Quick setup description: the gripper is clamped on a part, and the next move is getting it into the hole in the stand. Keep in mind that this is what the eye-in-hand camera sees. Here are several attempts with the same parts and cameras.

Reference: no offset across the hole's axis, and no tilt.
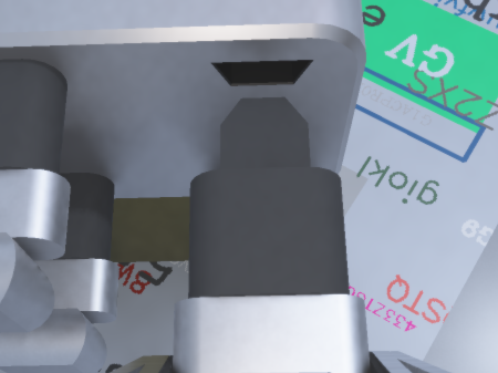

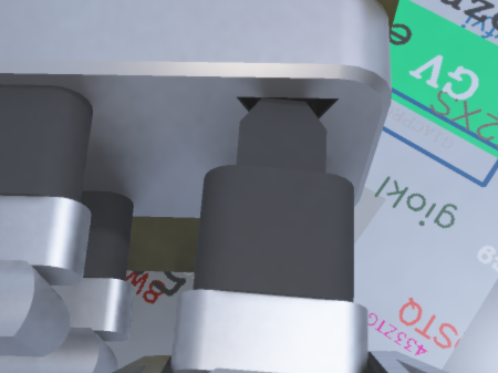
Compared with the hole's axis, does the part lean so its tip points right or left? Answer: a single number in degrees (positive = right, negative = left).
1.4
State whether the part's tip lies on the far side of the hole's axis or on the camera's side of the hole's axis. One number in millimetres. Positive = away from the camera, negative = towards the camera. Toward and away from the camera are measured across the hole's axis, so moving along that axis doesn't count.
-2
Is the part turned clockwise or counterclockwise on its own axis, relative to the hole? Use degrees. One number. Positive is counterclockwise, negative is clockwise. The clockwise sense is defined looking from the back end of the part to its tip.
-5.6
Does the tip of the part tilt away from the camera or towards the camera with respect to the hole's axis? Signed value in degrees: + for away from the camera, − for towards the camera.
0.9
